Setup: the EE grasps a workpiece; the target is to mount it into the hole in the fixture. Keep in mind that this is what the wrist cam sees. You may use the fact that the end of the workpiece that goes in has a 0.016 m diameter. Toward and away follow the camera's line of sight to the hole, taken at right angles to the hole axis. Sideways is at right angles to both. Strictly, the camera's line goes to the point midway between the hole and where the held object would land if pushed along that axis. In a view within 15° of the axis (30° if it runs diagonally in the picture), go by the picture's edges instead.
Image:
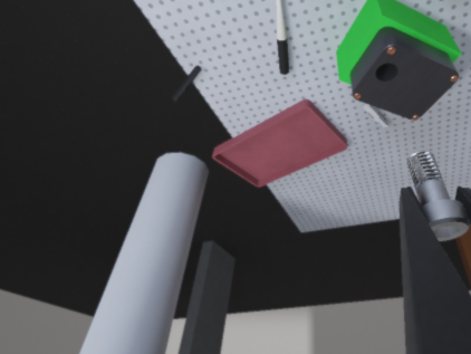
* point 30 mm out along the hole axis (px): [393, 98]
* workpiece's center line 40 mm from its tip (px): [441, 221]

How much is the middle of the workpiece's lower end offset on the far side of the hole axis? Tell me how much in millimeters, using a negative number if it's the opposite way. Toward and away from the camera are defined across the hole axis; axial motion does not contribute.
-2
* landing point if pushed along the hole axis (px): [393, 68]
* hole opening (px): [386, 72]

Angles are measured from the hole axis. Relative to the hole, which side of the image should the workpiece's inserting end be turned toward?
Right

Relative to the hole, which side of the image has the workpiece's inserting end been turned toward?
Left
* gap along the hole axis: 87 mm
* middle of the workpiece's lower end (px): [420, 158]
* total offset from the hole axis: 6 mm
